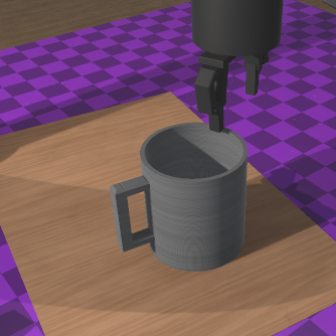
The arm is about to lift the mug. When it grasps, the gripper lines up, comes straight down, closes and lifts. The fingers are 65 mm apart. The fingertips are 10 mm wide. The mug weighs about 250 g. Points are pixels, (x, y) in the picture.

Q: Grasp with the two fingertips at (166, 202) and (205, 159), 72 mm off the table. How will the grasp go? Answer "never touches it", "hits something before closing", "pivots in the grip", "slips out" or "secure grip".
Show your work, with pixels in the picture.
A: Way in: clear.
The fingers overlap it by 21 mm from their tips.
Width at the pads: 2 mm
Once gripped, the pads press on it head-on.
Weight: about 250 g
Center of mass: (189, 204), 36 mm horizontally from the middle of where it's gripped
The pads can hold that.
Answer: secure grip
